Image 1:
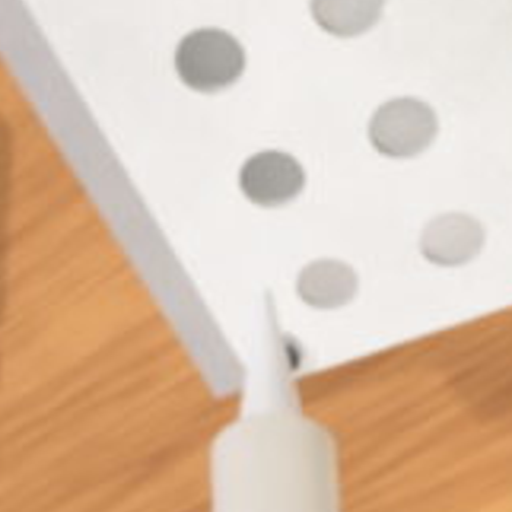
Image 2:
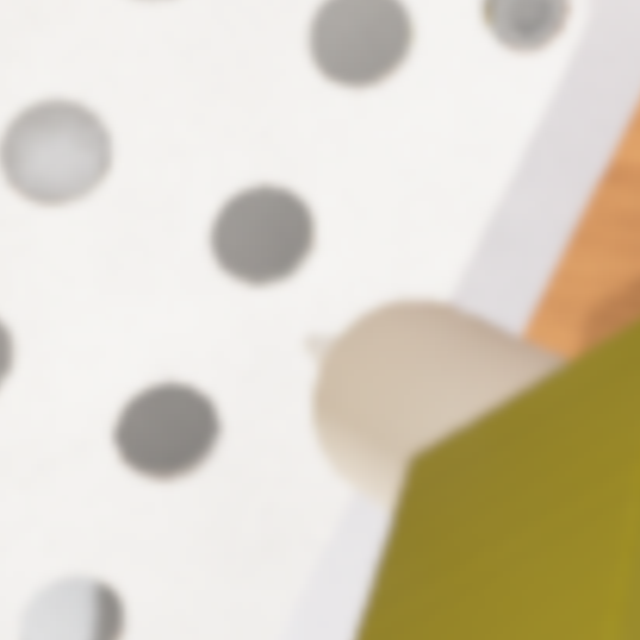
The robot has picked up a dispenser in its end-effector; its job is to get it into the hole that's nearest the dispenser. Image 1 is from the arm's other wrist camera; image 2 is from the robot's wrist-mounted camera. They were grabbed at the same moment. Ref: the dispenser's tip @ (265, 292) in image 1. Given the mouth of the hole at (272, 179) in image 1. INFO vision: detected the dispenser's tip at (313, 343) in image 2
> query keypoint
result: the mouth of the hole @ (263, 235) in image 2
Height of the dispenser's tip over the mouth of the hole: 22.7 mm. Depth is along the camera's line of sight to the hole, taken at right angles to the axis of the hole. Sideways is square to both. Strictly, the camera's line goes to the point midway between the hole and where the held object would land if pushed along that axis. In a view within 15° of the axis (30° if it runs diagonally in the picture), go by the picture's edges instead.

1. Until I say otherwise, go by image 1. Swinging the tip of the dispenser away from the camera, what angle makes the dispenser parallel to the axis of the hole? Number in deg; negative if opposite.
10
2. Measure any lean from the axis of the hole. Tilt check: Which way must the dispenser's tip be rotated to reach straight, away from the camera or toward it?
The tip must be rotated 10° away from the camera.
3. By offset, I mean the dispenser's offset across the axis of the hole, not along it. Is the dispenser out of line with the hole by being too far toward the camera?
Yes
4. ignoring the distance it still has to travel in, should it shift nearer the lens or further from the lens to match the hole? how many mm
further from the lens, 0.7 mm
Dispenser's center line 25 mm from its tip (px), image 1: (274, 471)
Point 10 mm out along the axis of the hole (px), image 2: (287, 278)
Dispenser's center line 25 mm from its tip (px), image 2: (424, 408)
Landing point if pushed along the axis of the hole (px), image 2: (256, 242)
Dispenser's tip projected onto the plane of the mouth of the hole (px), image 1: (272, 174)
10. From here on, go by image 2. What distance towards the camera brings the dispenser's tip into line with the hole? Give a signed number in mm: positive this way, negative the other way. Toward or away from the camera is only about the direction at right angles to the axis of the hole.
0.2
